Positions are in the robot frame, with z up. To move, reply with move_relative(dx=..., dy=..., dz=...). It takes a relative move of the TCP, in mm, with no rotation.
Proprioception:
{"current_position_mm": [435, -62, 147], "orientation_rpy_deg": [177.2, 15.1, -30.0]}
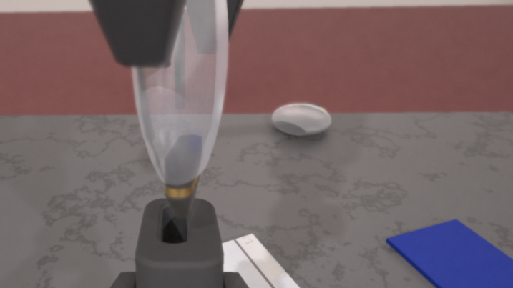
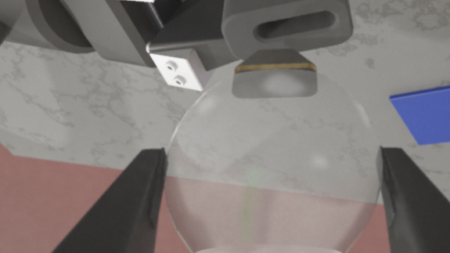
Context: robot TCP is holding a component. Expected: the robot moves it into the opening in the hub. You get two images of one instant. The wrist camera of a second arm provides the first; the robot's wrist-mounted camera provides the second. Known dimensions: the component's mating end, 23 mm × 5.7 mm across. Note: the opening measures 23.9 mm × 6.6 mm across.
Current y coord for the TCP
-62 mm

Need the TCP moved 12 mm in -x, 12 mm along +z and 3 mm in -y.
move_relative(dx=-12, dy=-3, dz=12)
